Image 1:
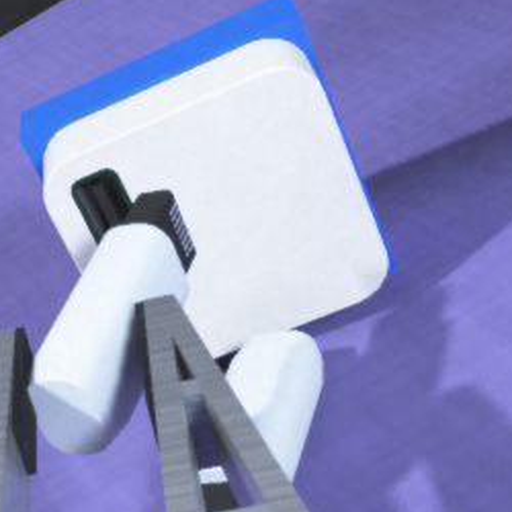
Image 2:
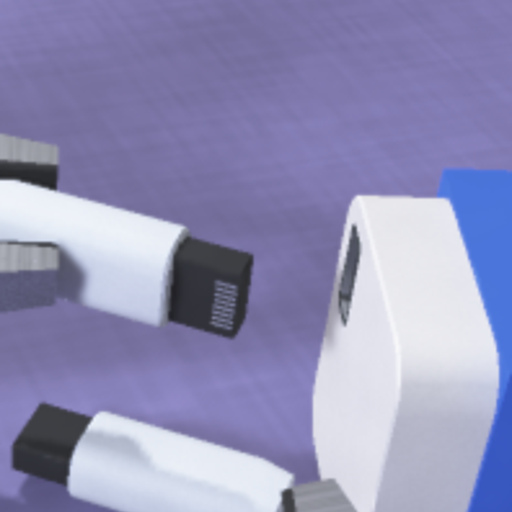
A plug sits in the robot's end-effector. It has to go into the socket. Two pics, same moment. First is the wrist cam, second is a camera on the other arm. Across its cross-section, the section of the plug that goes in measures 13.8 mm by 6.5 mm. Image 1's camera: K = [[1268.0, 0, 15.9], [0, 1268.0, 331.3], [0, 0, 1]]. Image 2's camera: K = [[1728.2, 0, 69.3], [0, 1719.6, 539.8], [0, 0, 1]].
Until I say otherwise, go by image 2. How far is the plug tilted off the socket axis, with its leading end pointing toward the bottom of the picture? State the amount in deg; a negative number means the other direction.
13

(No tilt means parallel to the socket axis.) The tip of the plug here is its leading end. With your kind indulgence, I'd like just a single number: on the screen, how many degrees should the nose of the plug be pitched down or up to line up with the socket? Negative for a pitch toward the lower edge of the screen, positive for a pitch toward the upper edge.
+13°

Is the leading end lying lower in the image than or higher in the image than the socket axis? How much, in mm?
4.3 mm lower

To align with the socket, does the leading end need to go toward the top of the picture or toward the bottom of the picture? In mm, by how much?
4.3 mm up

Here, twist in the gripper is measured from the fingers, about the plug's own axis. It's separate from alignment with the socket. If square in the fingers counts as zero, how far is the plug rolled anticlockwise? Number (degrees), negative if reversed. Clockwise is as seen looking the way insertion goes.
9

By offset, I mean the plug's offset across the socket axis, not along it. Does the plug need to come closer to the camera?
No.

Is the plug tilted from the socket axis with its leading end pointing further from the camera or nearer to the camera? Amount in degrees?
19° nearer
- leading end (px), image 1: [167, 224]
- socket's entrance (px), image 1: [108, 212]
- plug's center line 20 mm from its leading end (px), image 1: [130, 297]
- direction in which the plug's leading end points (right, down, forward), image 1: [0.38, -0.63, 0.68]
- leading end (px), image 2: [243, 297]
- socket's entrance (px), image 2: [349, 275]
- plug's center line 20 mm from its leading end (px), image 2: [128, 265]
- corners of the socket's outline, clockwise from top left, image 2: [353, 226], [359, 251], [345, 322], [339, 297]
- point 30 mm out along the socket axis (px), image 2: [170, 268]
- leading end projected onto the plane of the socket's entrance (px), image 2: [361, 301]
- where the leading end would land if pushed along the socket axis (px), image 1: [159, 176]
